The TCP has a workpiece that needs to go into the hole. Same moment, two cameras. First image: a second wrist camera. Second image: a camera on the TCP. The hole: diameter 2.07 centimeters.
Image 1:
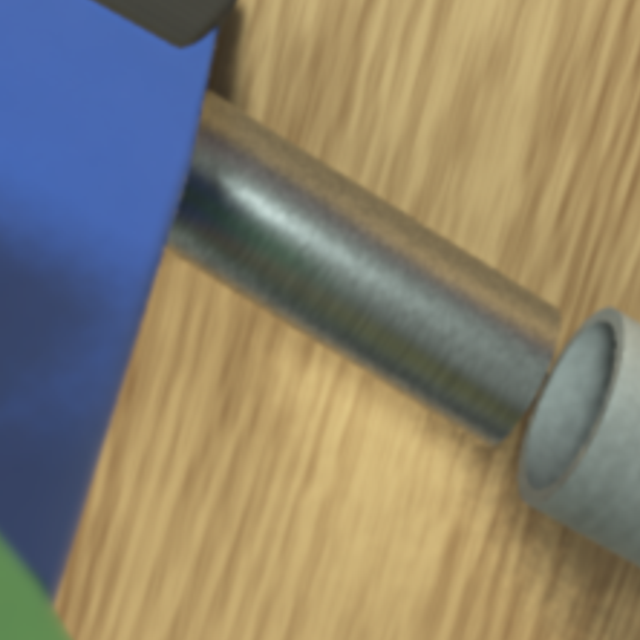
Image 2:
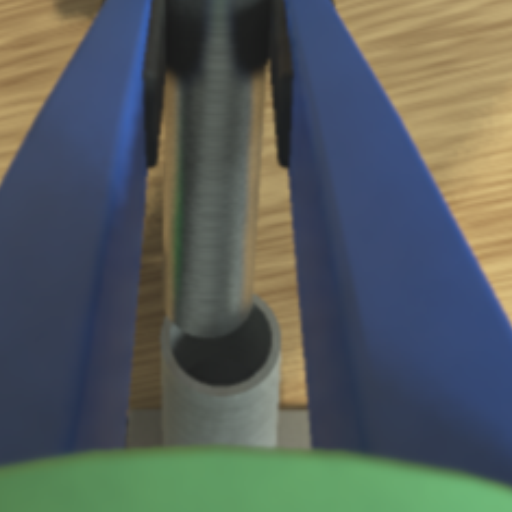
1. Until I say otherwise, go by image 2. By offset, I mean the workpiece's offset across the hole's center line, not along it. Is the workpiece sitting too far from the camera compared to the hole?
Yes
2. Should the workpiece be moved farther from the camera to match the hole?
No
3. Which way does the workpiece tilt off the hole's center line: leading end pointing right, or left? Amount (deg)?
1.3° left
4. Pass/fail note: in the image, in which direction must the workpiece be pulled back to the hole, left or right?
Right
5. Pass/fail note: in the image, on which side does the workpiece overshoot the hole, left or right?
Left
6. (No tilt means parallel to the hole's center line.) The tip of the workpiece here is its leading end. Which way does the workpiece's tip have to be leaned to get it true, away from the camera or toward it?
Away
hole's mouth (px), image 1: (570, 401)
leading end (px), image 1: (521, 374)
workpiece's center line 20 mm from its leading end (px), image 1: (387, 292)
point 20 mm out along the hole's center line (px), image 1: (429, 322)
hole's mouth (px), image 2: (221, 336)
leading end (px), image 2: (207, 296)
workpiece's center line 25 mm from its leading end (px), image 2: (211, 200)
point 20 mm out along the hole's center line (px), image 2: (222, 263)
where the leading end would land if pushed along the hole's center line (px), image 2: (207, 315)
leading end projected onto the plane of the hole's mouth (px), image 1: (557, 395)
